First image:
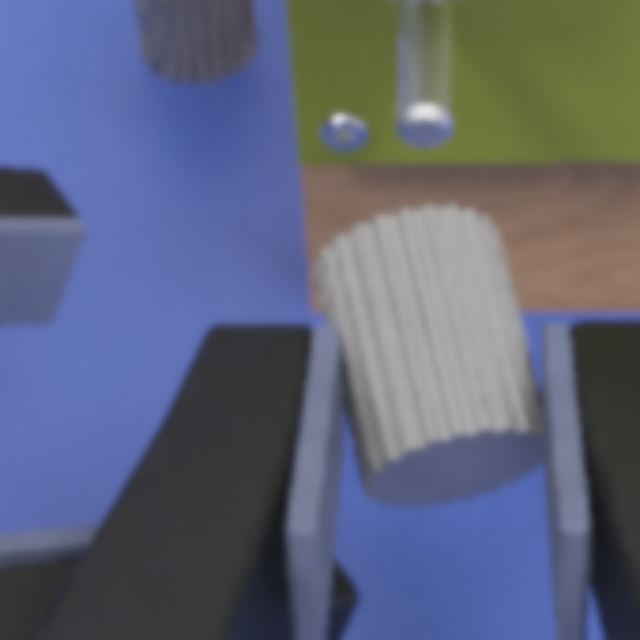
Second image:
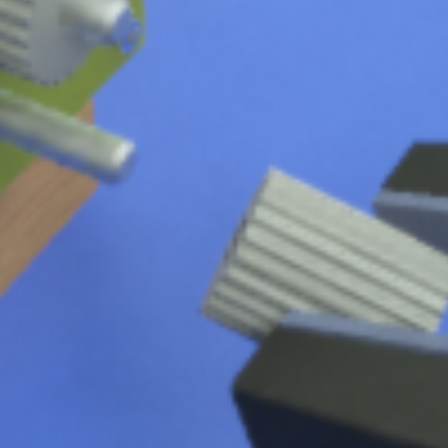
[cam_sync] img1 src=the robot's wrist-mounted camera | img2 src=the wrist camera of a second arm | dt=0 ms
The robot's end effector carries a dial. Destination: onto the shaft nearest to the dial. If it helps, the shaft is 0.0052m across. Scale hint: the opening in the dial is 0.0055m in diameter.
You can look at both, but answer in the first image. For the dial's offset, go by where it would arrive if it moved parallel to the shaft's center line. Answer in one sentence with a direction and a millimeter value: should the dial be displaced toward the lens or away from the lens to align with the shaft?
It should be displaced 2.5 mm toward the lens.
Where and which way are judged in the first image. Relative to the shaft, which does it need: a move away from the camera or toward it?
toward
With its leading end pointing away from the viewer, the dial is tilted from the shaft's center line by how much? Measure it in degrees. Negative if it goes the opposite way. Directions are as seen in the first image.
-20
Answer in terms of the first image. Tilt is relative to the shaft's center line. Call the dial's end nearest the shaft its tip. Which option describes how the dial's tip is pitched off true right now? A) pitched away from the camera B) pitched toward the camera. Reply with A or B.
B
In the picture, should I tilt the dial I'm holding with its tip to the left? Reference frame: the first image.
No
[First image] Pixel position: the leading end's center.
(406, 252)
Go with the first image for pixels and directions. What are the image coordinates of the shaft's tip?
(424, 132)
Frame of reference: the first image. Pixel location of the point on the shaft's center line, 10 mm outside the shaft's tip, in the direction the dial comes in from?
(424, 202)
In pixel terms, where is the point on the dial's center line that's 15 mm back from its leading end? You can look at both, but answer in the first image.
(442, 402)
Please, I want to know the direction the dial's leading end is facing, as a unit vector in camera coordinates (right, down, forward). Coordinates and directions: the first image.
[-0.22, -0.88, 0.43]
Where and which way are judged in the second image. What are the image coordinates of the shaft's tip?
(127, 166)
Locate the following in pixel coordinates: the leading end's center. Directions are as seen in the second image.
(235, 240)
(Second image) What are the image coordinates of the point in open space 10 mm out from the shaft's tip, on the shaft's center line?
(209, 200)
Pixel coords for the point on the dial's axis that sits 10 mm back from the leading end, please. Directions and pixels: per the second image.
(321, 283)
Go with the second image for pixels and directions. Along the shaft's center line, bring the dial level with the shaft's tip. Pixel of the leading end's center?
(120, 192)
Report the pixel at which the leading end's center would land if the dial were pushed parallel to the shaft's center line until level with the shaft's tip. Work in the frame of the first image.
(408, 152)
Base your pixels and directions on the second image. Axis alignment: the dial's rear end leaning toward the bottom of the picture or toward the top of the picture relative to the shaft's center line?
Down
